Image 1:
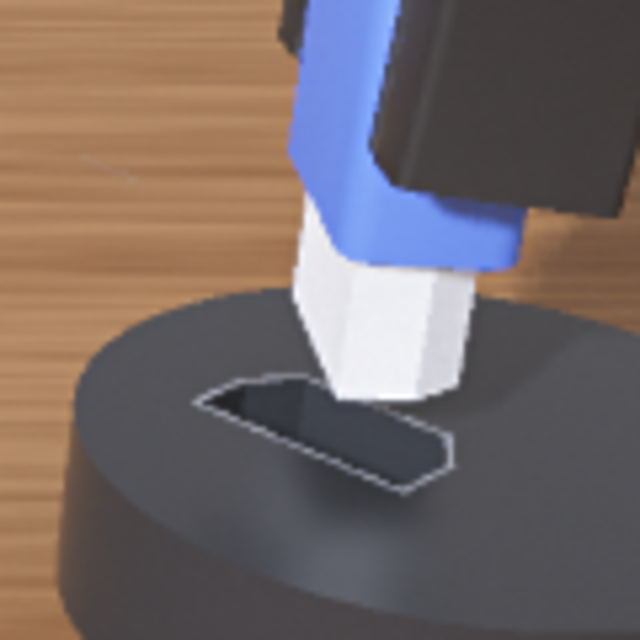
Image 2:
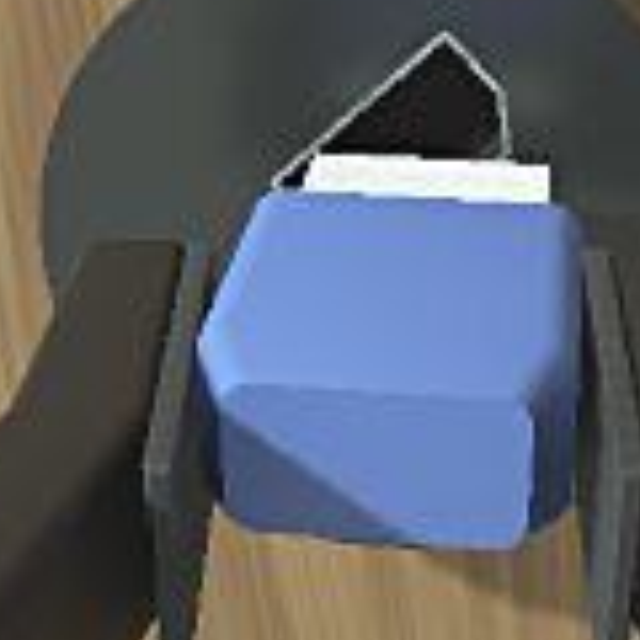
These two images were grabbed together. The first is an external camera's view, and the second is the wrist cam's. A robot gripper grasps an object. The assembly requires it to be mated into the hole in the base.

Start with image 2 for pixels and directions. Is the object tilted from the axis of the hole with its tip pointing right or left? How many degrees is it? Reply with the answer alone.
0.0°
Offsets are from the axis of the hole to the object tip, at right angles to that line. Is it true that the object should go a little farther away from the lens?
No
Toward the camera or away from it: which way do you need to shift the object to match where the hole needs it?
Toward
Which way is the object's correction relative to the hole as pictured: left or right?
Left
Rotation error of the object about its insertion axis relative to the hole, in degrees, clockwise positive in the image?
+44.3
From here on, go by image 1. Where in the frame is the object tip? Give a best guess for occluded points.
[376, 349]
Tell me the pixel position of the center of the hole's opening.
[337, 426]
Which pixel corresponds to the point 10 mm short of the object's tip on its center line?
[391, 254]
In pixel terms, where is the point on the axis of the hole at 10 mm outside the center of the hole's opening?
[352, 331]
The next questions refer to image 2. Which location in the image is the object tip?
[431, 215]
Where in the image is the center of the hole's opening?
[402, 156]
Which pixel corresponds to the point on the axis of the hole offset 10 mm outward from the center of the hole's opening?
[392, 194]
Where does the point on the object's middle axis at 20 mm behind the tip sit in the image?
[411, 304]
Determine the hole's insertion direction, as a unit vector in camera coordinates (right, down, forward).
[0.09, -0.40, 0.91]
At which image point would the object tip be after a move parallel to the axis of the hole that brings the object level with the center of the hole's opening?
[436, 189]
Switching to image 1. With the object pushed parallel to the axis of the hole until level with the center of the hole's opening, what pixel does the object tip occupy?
[366, 411]
